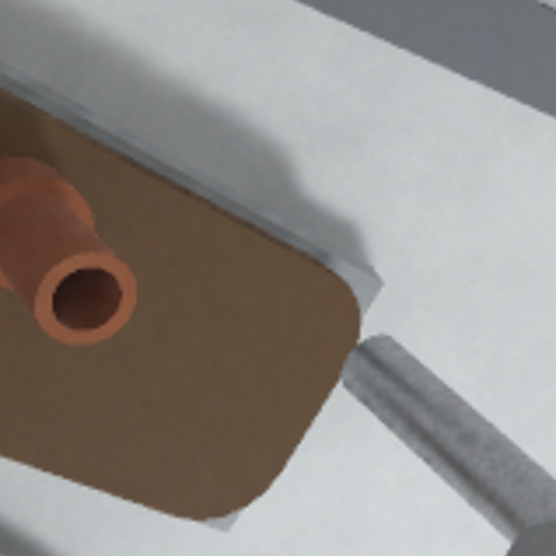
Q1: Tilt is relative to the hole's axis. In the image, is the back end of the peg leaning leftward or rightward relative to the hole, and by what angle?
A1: Rightward, 7.5°

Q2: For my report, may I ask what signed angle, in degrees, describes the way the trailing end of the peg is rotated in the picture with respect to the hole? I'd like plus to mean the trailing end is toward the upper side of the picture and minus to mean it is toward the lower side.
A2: -11.7°

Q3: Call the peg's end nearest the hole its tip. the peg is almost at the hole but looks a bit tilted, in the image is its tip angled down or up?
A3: its tip is angled up.

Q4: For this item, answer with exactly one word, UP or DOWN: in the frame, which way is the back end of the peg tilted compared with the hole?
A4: DOWN

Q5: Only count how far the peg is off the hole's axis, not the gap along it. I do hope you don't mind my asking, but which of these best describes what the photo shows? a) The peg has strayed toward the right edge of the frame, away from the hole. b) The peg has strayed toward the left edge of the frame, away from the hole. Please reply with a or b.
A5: a
